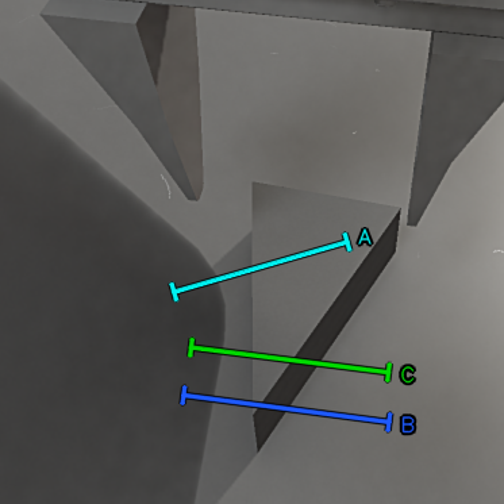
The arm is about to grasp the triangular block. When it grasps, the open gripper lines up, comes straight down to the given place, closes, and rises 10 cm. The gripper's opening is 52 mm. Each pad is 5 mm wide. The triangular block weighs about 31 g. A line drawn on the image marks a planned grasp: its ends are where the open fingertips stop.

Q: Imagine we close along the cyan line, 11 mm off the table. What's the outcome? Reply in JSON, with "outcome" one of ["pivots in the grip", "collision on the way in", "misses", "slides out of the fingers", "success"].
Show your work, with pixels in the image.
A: Open fingertips: [174, 291] and [347, 241]
Way in: a finger hits the triangular block at [351, 217].
Answer: {"outcome": "collision on the way in"}
